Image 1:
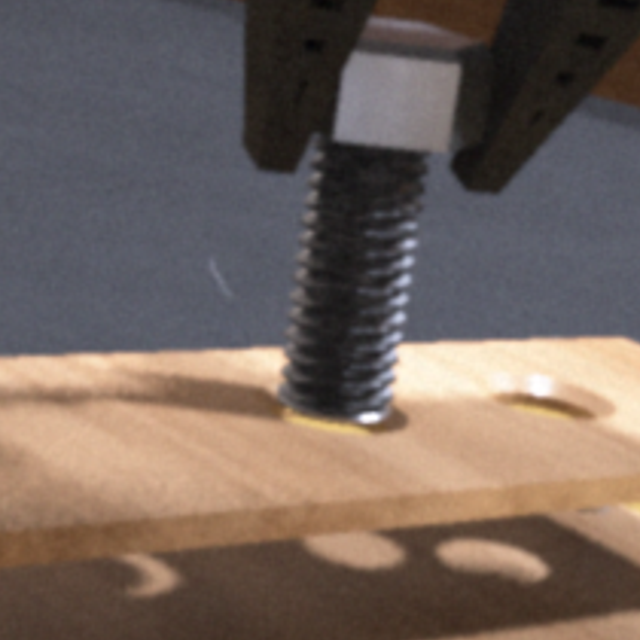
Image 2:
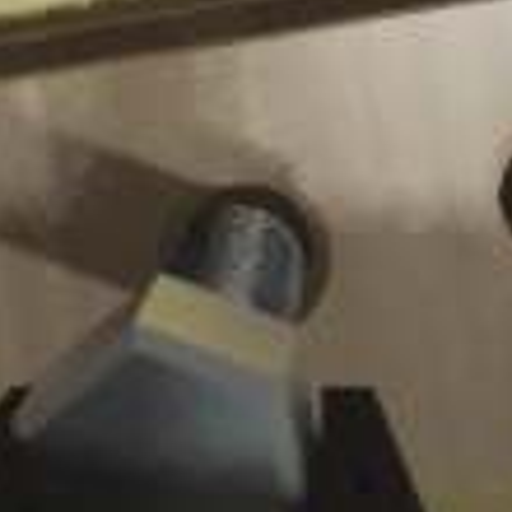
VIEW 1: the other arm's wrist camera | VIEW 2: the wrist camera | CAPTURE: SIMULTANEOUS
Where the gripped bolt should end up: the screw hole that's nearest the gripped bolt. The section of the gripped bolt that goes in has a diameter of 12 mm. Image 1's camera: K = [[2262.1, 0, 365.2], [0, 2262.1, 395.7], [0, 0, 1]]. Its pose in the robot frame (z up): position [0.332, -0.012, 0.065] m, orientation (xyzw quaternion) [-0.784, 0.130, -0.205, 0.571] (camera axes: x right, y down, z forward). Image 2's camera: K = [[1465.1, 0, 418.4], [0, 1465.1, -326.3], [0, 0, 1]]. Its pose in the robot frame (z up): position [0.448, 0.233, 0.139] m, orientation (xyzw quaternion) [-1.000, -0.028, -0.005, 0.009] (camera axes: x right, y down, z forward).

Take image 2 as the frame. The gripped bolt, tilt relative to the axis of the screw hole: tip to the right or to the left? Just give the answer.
Right

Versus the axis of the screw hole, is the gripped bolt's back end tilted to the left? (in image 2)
Yes

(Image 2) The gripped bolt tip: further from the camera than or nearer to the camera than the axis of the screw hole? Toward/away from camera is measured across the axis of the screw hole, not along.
Further

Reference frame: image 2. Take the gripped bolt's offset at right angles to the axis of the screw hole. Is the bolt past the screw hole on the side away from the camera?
Yes
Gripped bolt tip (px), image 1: (333, 407)
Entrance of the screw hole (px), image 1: (331, 407)
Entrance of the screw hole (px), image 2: (244, 256)
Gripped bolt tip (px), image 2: (240, 268)
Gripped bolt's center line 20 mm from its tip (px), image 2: (203, 367)
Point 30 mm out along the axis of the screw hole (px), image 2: (199, 416)
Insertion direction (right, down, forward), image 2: [-0.01, 0.02, 1.00]
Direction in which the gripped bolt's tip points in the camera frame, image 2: [0.02, 0.02, 1.00]
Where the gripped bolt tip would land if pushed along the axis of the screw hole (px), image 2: (241, 266)
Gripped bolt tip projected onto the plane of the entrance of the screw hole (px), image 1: (333, 410)

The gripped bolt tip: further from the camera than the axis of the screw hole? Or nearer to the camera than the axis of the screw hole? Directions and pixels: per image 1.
Nearer

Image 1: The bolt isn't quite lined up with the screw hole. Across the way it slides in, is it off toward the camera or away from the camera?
toward
